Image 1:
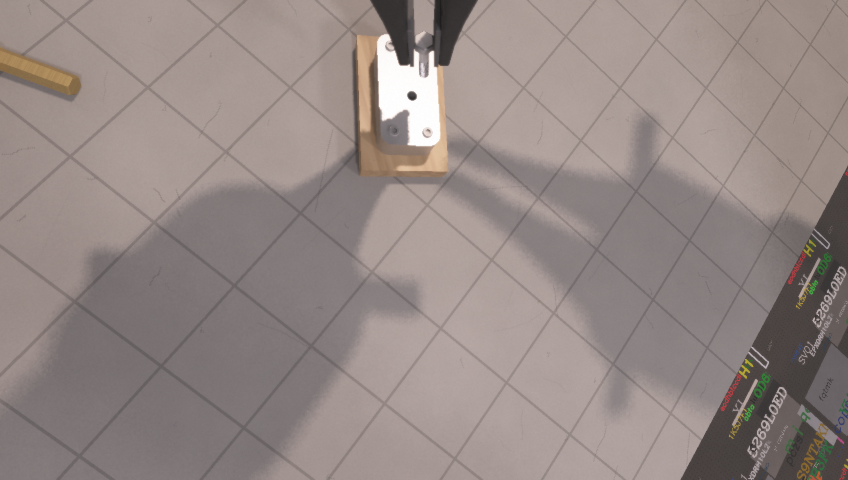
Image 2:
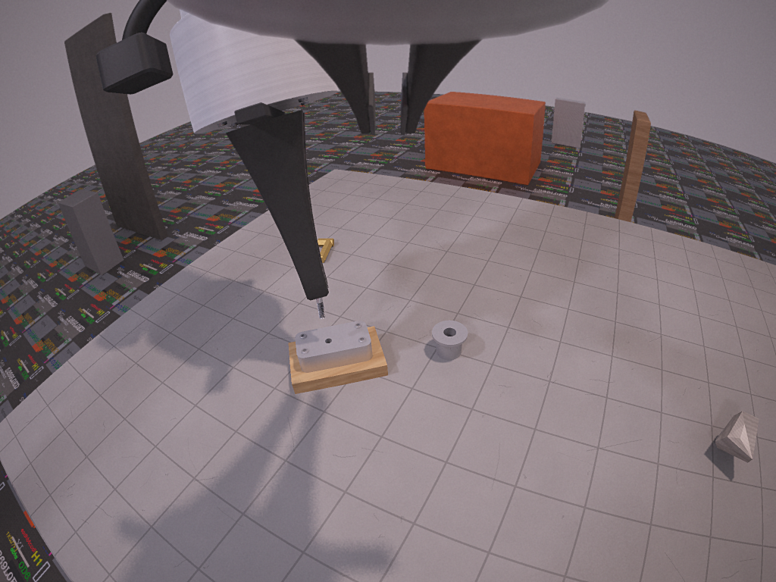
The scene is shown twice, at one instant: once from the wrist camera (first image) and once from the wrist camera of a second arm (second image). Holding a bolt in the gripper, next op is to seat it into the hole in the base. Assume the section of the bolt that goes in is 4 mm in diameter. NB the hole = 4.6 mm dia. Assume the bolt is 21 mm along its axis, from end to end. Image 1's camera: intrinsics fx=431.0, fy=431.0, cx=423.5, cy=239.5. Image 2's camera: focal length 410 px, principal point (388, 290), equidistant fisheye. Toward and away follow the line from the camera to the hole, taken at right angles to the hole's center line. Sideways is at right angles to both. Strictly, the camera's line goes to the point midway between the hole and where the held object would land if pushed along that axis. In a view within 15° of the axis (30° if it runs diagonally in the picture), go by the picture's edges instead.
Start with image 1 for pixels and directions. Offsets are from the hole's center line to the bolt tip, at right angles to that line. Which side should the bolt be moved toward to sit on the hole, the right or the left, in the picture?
left
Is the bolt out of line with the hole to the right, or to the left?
right
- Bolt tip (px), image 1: (424, 73)
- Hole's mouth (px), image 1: (412, 95)
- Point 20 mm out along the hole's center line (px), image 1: (422, 72)
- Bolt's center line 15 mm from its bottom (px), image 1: (424, 50)
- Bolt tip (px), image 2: (322, 317)
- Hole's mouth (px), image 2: (328, 340)
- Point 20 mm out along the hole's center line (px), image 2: (323, 317)
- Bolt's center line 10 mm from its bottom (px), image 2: (319, 302)
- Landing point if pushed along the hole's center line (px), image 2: (327, 341)
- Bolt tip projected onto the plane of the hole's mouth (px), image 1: (413, 97)
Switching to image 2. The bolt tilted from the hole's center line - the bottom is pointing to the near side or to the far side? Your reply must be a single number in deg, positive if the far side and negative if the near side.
-13
